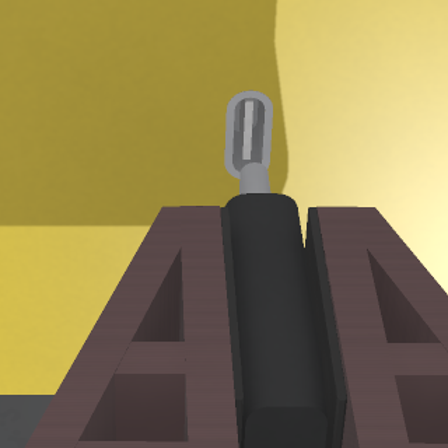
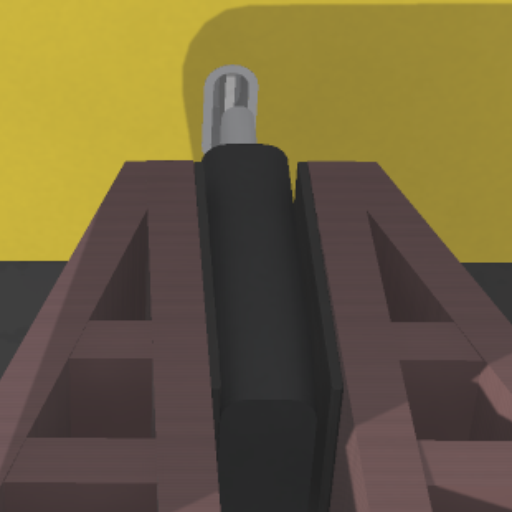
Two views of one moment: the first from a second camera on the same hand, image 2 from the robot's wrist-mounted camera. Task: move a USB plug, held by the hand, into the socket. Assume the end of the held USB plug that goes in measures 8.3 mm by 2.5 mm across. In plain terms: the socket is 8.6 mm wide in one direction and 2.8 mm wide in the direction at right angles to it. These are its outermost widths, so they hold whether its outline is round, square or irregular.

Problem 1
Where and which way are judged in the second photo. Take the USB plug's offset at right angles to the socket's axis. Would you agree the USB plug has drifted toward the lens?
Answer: Yes
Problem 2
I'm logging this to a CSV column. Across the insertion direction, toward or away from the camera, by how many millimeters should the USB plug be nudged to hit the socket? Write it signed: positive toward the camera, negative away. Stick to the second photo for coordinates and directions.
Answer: -2.1
